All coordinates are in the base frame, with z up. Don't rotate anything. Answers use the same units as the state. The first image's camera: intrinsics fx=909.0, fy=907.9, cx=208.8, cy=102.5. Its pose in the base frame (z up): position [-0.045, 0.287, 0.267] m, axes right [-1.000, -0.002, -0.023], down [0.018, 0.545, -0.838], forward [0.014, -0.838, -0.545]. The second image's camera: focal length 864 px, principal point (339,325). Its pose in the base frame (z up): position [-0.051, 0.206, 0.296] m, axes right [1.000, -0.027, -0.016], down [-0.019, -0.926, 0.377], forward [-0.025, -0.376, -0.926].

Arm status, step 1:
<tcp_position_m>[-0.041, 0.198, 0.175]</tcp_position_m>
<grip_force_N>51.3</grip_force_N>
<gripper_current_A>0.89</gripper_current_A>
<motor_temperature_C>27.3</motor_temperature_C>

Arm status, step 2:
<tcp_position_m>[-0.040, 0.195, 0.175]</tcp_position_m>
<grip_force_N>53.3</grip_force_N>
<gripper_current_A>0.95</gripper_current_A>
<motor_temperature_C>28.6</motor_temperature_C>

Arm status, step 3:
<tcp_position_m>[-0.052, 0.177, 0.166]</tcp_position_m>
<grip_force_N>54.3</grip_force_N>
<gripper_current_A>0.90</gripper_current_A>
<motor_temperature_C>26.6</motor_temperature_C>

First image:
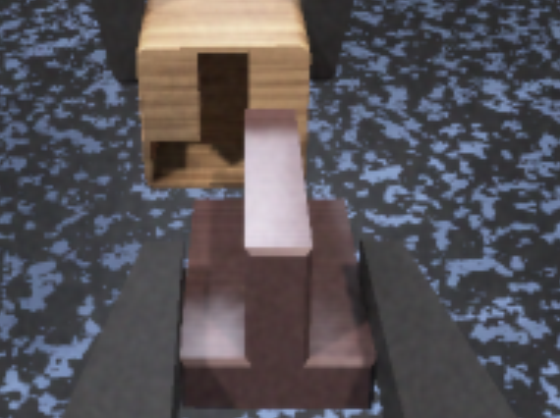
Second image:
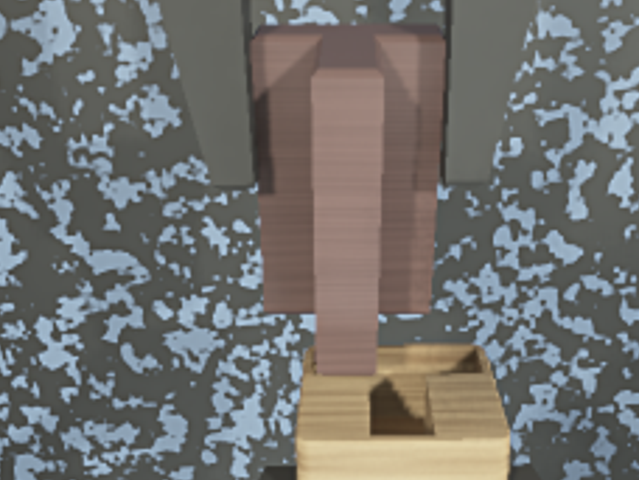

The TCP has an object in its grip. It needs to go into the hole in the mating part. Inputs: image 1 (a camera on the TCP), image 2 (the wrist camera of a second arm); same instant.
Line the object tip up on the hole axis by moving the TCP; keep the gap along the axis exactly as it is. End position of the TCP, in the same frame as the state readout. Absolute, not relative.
[-0.044, 0.176, 0.175]
